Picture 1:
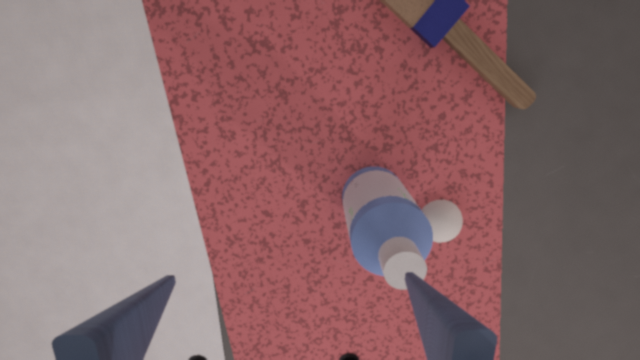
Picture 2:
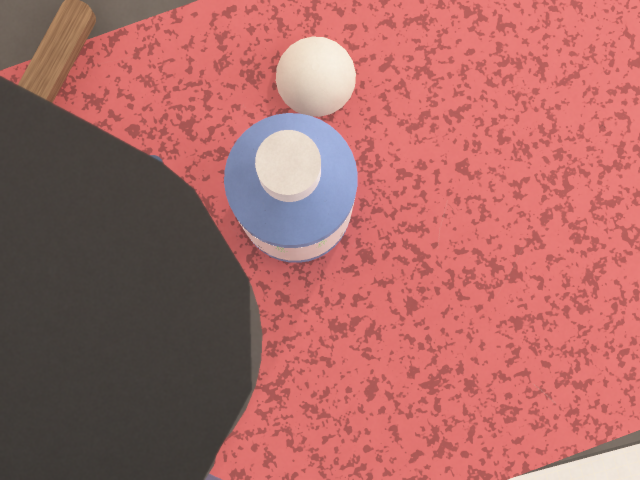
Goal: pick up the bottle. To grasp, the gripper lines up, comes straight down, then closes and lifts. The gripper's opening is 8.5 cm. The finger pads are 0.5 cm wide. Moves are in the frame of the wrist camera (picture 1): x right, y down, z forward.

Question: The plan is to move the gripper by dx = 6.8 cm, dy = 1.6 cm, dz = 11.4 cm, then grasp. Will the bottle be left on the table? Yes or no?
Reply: No

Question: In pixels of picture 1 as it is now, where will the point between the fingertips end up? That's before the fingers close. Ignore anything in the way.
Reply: (403, 256)

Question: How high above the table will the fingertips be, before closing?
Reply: 12.4 cm
